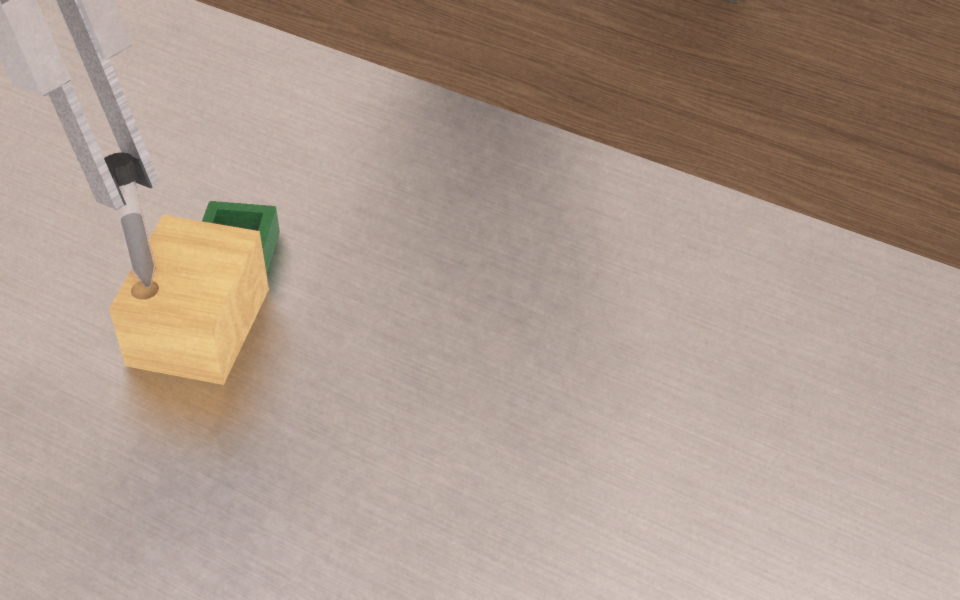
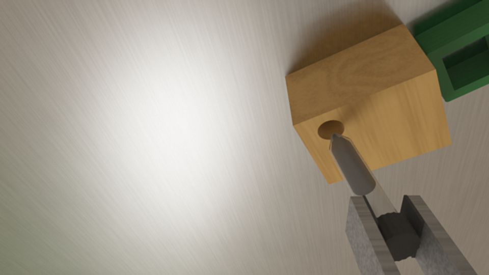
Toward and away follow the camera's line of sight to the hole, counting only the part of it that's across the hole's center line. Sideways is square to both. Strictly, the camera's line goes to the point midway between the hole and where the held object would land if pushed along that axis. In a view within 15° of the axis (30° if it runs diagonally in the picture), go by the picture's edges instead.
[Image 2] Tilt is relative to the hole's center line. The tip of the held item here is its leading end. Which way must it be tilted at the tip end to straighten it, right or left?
right
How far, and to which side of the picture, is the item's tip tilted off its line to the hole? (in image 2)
9° to the left
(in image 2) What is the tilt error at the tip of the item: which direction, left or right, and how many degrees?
Left, 9°
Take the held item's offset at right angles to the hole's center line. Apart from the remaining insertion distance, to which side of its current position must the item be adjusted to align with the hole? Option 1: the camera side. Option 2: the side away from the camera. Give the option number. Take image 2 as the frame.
1
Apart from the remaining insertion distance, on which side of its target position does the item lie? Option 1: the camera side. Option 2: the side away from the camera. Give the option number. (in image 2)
2
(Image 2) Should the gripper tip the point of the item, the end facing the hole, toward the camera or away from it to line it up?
Toward the camera
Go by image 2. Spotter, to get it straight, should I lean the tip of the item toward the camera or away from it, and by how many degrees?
Toward the camera, 8°
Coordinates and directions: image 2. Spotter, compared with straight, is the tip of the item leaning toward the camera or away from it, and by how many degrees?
Away from the camera, 8°
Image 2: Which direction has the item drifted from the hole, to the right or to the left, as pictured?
It has drifted to the right.
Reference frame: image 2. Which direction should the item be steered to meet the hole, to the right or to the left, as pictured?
It should be steered to the left.
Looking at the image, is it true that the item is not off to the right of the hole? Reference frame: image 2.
No
